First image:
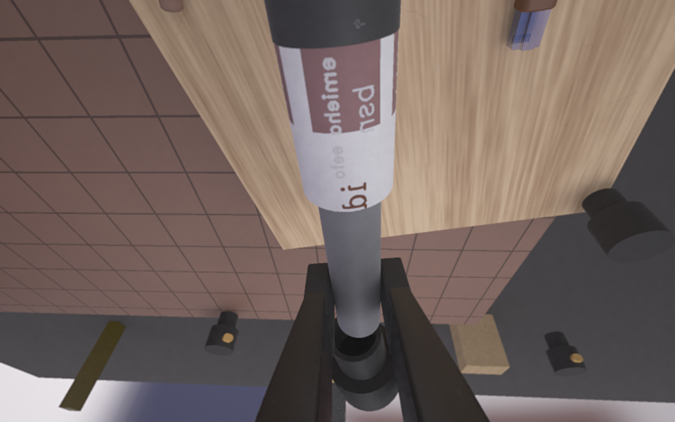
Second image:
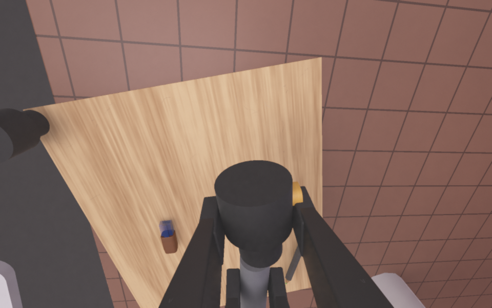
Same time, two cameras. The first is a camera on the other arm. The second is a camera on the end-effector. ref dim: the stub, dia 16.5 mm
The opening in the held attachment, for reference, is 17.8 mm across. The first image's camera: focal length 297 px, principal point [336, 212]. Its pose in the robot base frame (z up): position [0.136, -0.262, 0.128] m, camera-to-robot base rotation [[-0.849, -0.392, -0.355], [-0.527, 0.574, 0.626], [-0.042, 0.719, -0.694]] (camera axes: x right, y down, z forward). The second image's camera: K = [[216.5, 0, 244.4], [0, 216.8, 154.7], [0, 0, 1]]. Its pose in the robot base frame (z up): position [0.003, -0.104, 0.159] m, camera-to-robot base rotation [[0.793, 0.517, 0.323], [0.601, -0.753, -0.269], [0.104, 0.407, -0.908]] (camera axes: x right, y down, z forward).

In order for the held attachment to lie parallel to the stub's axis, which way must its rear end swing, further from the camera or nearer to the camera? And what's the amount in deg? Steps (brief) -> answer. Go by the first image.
Leading end at [354, 333]
30 mm back along its center line: [364, 363]
If it were straight, that would be at [357, 365]
The difference has a component of 1.1 px further from the camera
At about 2.23 px/mm, that's 1.1 / 2.23 = 0.5 mm
Its rear end leans asin(0.5 / 30) = 1° that way, so its leading end points nearer to the camera
Final answer: 1° nearer

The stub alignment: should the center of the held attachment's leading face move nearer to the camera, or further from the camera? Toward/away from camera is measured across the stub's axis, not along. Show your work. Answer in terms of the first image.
The first image: leading end at [354, 333], stub at [358, 316]
The second image: leading end at [260, 248], stub at [255, 257]
Let g be the gap along the axis, d the offset away from the first image's camera, and s the offset to the right in the first image
s ≈ -2.4 mm
In the first image it looks 6.2 mm out along the axis: 0.5 g - 0.86 d - 0.02 s = 6.2
In the second image it looks 4.3 mm out along the axis: 0.58 g + 0.81 d - 0.08 s = 4.3
Solving: g = 9.4 mm, d = -1.7 mm
Final answer: Further

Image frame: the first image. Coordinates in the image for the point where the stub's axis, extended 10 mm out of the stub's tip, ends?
[359, 329]

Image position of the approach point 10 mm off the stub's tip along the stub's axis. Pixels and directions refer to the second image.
[255, 244]

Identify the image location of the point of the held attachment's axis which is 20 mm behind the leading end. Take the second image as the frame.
[257, 219]

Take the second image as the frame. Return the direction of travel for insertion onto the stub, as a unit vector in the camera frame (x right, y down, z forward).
[0.00, 0.87, 0.49]

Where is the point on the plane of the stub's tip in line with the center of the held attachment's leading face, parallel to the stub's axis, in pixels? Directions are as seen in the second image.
[260, 259]

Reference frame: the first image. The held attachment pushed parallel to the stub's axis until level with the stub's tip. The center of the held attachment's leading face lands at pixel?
[352, 321]
